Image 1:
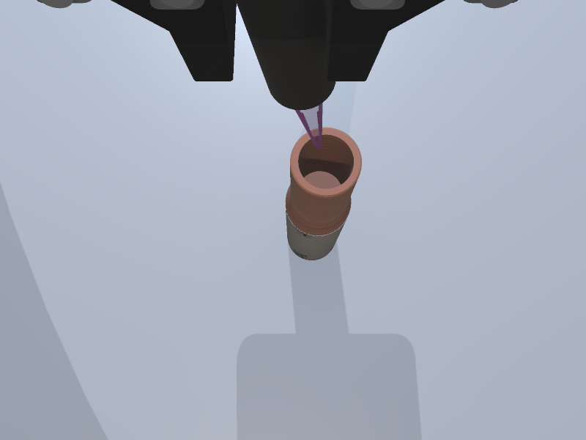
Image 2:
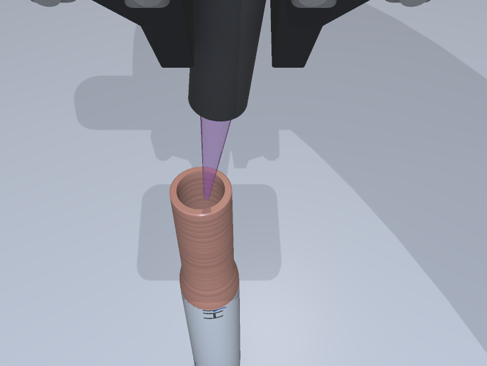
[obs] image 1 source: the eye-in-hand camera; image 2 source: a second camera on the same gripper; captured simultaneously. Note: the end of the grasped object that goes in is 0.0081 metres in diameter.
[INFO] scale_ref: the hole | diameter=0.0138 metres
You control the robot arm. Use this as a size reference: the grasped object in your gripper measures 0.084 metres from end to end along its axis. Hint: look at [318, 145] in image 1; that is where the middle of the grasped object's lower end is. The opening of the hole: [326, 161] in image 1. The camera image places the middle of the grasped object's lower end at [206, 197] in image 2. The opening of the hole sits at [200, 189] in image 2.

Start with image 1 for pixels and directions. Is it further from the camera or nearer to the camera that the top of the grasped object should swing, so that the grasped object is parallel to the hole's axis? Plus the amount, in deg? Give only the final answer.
2 deg nearer
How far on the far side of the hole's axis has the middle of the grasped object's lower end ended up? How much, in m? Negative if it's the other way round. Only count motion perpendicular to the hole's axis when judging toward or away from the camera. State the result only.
0.003
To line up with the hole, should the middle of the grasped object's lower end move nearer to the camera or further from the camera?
Nearer
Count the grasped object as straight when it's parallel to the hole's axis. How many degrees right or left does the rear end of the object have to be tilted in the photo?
7° right.
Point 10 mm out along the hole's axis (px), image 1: [328, 150]
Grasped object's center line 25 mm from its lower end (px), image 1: [308, 106]
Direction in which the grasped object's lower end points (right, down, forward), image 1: [0.12, 0.22, 0.97]
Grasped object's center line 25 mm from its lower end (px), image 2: [213, 139]
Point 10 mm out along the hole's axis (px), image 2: [198, 166]
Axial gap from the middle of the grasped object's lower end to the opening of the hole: 0.001 m
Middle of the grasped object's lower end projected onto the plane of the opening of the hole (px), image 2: [206, 199]
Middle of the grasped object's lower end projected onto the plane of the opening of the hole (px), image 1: [318, 147]
